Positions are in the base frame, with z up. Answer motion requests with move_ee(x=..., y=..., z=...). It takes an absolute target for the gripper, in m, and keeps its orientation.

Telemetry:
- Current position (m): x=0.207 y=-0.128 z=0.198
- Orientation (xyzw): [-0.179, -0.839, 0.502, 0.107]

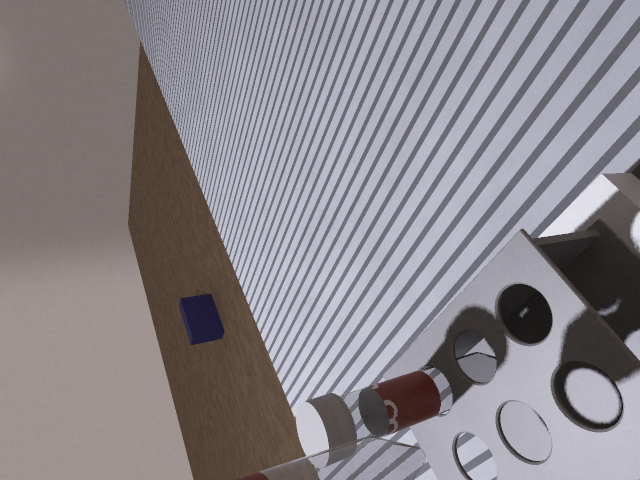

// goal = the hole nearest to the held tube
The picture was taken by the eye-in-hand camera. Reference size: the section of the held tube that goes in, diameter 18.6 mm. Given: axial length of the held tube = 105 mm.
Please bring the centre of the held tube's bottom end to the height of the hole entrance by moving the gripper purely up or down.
move_ee(x=0.207, y=-0.128, z=0.156)
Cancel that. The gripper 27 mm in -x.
move_ee(x=0.180, y=-0.128, z=0.198)
